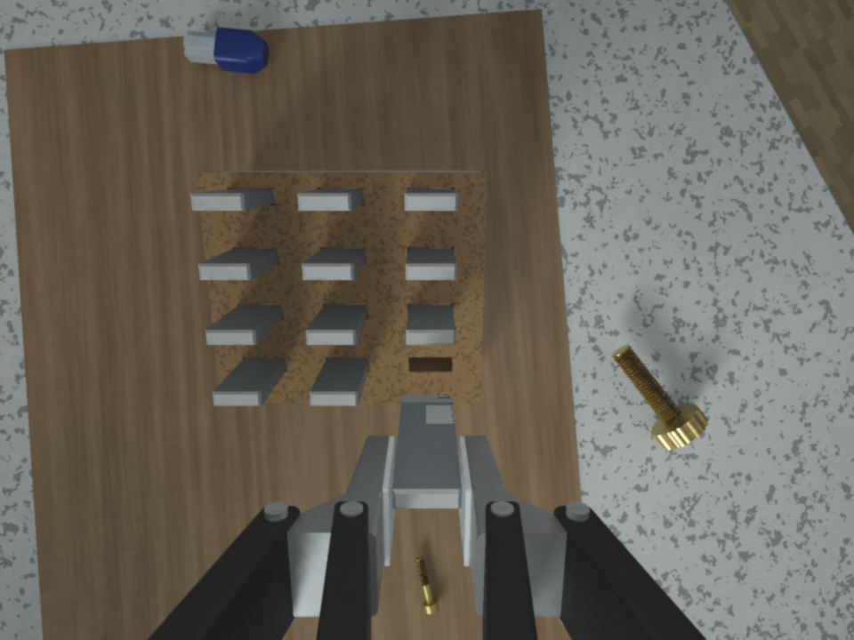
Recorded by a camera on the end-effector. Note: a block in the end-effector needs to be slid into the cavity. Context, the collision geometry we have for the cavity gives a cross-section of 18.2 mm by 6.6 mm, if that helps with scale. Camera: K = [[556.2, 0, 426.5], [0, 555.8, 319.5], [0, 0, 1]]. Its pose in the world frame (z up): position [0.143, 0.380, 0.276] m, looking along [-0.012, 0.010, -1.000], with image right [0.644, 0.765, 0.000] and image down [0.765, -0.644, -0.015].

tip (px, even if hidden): (426, 400)
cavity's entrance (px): (430, 364)
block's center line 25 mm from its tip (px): (426, 434)
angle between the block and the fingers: 0 deg
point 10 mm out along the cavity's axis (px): (430, 373)
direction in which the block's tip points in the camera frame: [0.00, -0.27, 0.96]
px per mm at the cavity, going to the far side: 2.3
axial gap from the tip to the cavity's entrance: 39 mm
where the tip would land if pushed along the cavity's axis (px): (426, 363)
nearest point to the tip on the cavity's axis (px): (431, 402)
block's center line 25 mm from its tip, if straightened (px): (426, 434)

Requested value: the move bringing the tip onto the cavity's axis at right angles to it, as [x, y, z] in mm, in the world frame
[1.4, 0.7, -0.2]

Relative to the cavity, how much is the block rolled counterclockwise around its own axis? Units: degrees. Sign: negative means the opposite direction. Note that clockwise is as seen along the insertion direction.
0

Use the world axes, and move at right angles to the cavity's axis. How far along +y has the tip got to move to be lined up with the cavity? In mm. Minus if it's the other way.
1

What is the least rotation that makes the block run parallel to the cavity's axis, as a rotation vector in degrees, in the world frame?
[0, 0, 0]

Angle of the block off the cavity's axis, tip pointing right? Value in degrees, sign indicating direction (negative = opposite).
0

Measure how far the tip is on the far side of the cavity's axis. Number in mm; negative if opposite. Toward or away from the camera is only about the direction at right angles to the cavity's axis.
-1

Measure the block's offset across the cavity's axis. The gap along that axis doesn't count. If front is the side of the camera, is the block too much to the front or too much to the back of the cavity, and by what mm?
Too much to the front, 1 mm.
